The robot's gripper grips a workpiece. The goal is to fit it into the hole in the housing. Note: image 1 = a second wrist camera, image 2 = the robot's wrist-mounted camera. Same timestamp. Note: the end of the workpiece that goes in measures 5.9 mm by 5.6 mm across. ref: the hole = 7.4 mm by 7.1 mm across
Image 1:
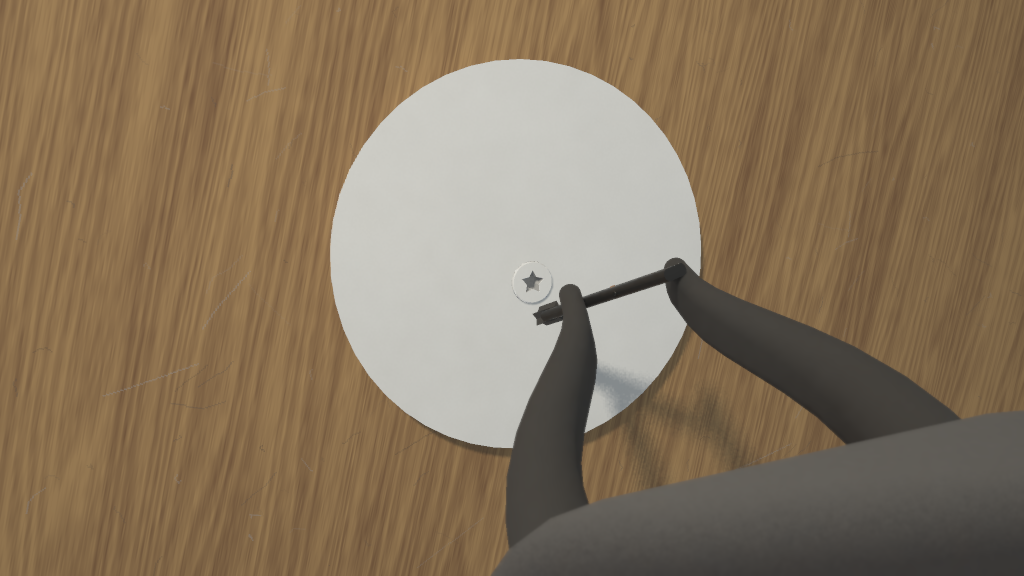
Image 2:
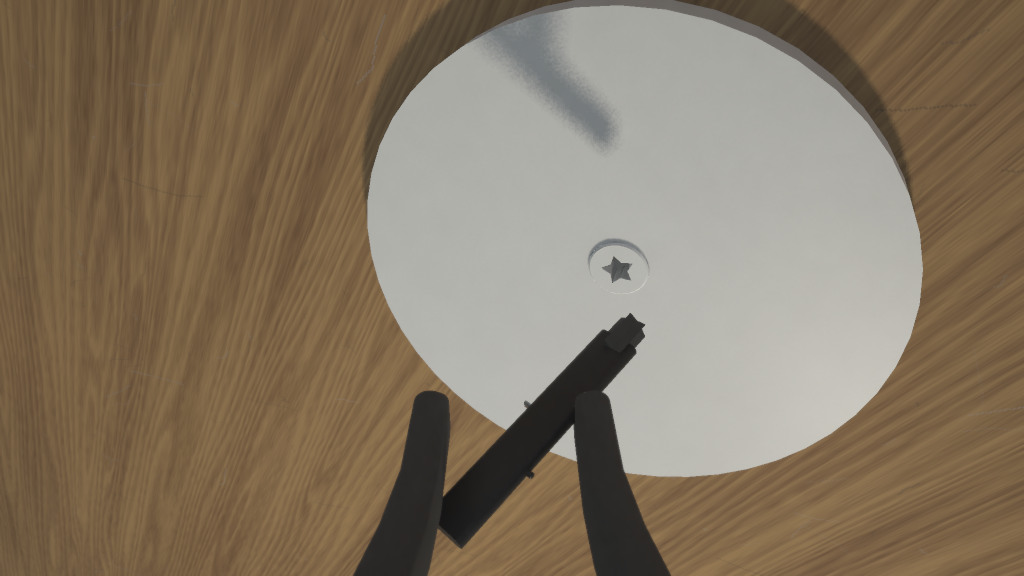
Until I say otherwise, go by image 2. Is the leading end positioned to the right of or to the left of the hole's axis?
right

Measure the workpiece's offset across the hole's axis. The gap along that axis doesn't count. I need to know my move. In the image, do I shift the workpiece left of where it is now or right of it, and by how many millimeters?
Left of it, 7.0 mm

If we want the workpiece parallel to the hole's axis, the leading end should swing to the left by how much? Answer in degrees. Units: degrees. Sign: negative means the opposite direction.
21

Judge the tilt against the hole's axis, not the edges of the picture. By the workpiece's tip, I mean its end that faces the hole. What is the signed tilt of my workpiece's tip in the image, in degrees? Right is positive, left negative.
21°

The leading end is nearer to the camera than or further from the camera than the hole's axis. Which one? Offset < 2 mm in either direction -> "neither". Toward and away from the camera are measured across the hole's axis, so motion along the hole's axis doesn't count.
nearer

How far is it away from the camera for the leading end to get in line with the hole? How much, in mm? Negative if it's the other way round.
6.9

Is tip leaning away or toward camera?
toward

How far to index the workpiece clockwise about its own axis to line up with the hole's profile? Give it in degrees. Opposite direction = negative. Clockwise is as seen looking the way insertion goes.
-3

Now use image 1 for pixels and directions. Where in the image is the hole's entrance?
(532, 282)

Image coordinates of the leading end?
(540, 317)

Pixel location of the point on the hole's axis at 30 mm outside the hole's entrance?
(566, 292)

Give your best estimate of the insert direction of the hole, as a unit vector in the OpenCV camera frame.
[-0.29, -0.10, 0.95]

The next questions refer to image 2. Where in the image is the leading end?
(634, 324)

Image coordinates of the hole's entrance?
(617, 270)

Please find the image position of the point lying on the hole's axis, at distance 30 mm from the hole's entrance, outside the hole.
(586, 352)

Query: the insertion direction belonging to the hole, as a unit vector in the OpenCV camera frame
[0.33, -0.56, 0.76]

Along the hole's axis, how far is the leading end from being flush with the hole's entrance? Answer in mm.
25.3 mm

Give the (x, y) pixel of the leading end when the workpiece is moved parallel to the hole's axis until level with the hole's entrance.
(655, 255)

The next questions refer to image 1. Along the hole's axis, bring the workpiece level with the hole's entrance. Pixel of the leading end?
(514, 306)

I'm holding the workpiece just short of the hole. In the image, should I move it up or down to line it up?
up

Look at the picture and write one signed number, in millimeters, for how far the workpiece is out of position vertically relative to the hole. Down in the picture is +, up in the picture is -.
+9.3 mm
